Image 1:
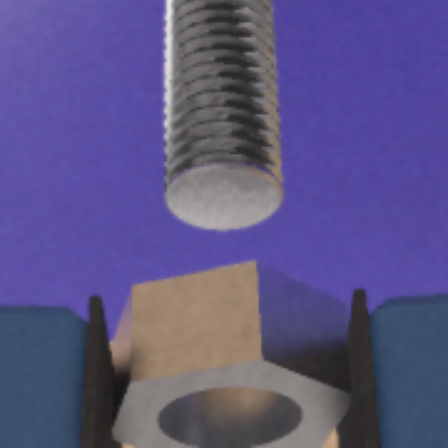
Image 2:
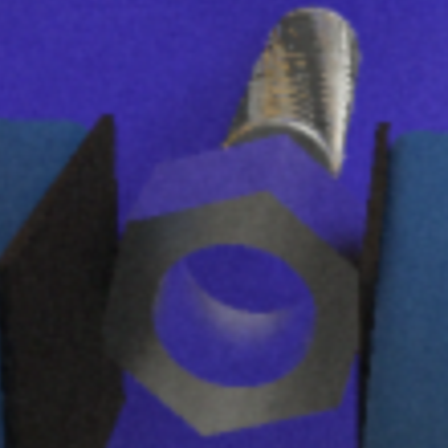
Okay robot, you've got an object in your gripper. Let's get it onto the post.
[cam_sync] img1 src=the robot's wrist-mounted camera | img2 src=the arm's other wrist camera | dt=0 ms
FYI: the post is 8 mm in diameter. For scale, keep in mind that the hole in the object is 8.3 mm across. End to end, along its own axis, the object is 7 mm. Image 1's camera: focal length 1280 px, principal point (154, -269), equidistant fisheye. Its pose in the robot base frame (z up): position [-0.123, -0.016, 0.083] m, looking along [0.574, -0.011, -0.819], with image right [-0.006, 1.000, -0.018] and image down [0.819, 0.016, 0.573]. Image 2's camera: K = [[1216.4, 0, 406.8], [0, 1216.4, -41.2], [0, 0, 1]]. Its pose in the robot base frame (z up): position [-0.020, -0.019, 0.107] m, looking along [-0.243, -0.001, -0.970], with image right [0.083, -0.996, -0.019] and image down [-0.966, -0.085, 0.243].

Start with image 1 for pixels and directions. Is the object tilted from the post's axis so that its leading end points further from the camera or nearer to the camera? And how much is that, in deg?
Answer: 3 deg further
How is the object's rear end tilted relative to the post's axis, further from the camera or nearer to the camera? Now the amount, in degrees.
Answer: 3 deg nearer
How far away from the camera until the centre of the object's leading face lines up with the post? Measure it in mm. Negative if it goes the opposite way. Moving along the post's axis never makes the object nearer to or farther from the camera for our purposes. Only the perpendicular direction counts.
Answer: 0.1
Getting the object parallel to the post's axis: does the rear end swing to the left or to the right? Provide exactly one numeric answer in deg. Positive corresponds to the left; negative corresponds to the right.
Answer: 1
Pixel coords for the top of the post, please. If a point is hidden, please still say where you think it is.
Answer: (224, 200)
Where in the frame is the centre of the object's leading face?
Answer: (226, 322)
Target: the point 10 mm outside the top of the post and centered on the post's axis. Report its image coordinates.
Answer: (226, 333)
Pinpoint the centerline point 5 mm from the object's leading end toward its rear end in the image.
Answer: (229, 393)
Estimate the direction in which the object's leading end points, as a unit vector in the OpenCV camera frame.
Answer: [0.00, -0.54, 0.84]
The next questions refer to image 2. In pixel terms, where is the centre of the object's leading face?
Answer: (256, 248)
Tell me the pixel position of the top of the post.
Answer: (276, 176)
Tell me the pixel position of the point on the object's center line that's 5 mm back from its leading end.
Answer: (240, 297)
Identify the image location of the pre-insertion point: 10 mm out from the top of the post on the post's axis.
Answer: (253, 252)
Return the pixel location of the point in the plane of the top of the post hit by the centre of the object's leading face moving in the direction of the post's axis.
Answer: (276, 178)
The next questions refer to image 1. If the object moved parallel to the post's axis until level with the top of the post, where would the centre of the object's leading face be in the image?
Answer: (223, 199)
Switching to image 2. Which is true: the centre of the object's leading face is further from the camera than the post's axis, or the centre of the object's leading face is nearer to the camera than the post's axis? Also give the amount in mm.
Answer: 0.1 mm further
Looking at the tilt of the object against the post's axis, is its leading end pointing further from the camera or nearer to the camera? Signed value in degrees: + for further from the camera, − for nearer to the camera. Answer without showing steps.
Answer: -3
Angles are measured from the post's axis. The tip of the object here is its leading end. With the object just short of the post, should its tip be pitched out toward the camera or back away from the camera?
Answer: Back away from the camera
